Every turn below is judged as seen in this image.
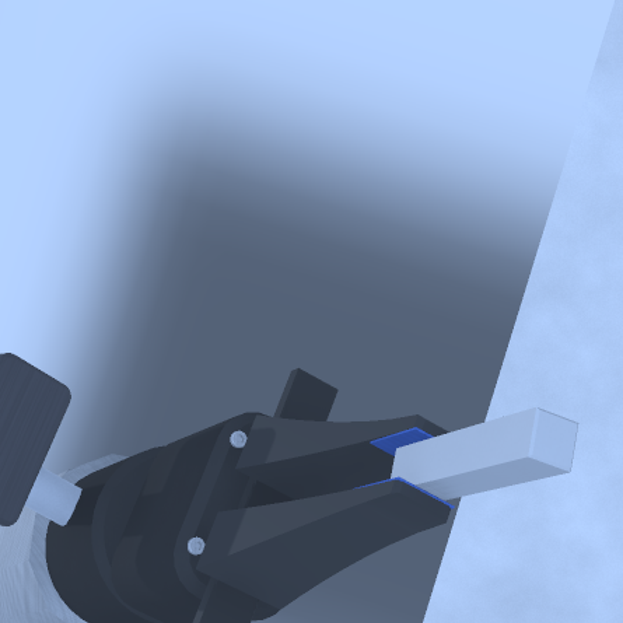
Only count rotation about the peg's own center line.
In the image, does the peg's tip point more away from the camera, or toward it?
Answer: toward
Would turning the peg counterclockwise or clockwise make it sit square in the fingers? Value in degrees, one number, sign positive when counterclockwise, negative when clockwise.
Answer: -9
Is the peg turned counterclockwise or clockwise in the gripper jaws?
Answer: counterclockwise
